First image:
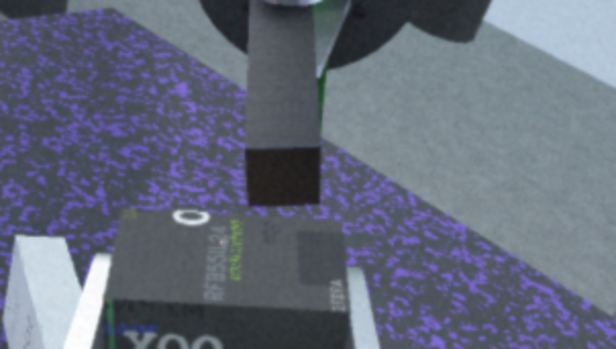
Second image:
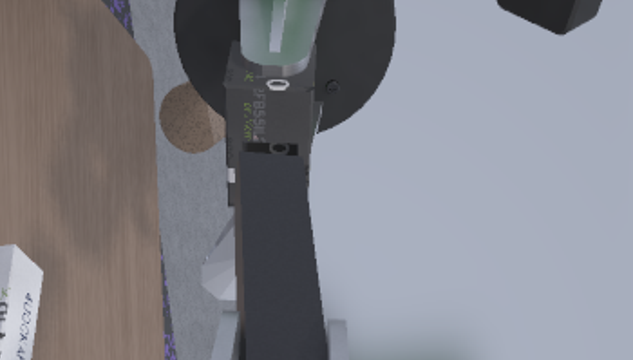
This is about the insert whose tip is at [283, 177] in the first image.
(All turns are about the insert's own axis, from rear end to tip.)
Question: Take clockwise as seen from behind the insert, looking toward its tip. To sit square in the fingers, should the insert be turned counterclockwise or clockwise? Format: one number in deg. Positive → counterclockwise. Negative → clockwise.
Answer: 4
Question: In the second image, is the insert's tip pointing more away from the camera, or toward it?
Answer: Away
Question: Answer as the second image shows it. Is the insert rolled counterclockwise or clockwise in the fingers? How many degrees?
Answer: Clockwise, 4°
